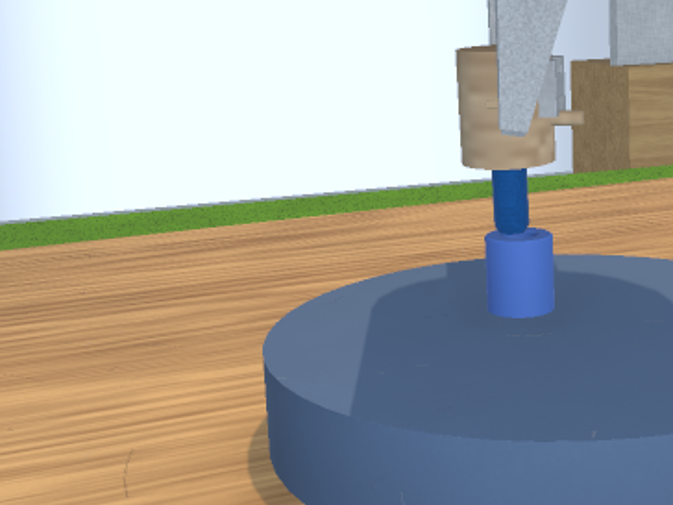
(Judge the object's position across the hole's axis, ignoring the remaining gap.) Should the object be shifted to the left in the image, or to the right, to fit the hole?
It should be shifted to the right.
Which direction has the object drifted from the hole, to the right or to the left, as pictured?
It has drifted to the left.
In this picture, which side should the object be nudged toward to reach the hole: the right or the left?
It should be nudged toward the right.
